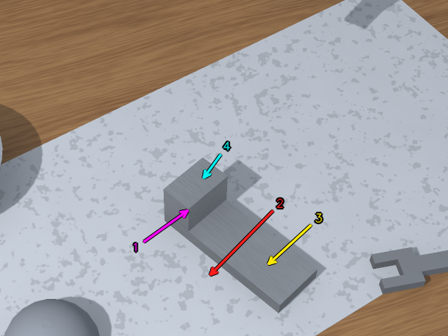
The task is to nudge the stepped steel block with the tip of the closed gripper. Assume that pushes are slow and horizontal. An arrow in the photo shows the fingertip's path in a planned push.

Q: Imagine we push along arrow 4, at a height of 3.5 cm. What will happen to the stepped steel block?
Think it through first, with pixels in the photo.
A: The push goes from [220, 155] to [204, 177].
In the photo, it goes mostly down.
The center of mass is at [223, 226]. Projected to the push's height, it's at [224, 211].
The push's line passes left of the center of mass.
Pushing down, left of the center of mass, turns it counterclockwise.
Answer: It slides, and turns counterclockwise by about 10° (seen from above).
